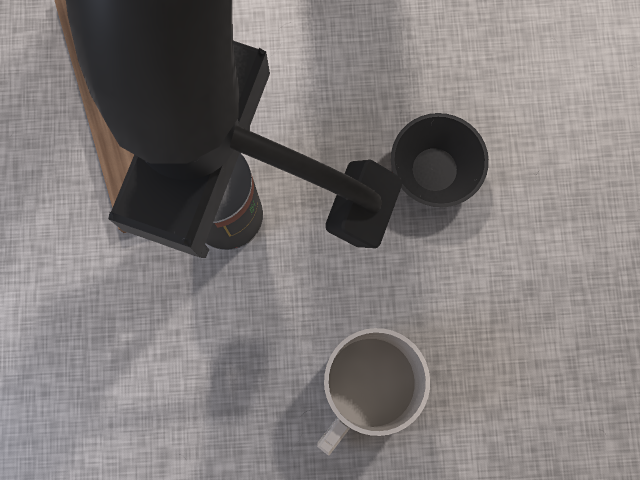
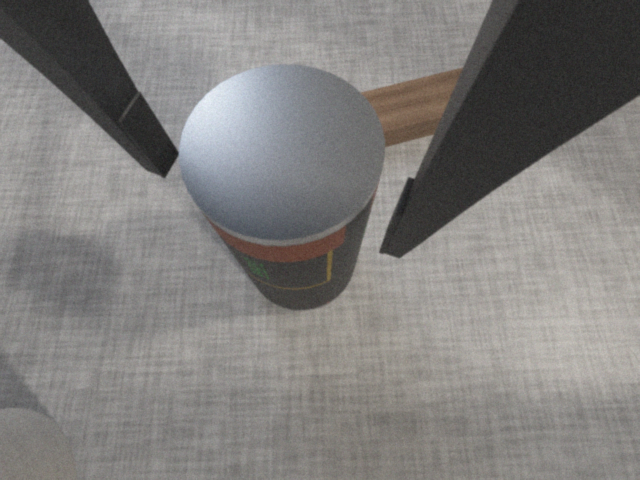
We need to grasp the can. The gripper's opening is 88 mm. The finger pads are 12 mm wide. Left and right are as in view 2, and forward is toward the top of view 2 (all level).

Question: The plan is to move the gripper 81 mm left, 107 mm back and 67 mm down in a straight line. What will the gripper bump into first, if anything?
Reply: The mug
